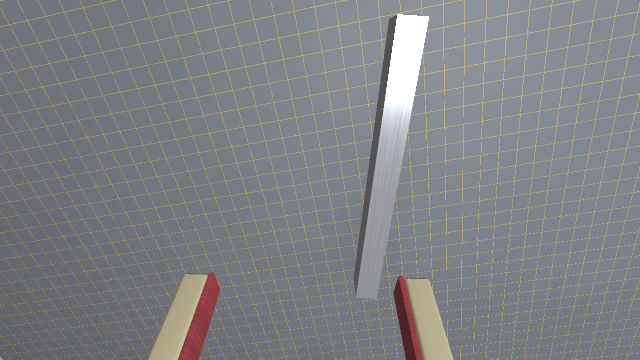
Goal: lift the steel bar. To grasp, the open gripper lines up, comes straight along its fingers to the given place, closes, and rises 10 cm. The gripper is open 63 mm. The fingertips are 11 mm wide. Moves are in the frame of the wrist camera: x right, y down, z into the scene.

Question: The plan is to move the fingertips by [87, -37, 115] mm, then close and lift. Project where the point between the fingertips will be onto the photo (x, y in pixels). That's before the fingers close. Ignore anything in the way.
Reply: [430, 178]

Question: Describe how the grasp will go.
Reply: A finger hits the steel bar on the way in.

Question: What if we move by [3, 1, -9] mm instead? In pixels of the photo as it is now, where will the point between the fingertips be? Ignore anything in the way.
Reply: [314, 295]

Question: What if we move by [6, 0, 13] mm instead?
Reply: [322, 270]

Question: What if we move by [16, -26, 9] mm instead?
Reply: [347, 206]

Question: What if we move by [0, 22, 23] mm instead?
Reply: [308, 313]

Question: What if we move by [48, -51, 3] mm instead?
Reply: [437, 140]

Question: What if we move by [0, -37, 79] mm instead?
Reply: [312, 178]

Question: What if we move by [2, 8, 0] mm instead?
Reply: [312, 306]

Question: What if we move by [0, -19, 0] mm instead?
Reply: [306, 228]
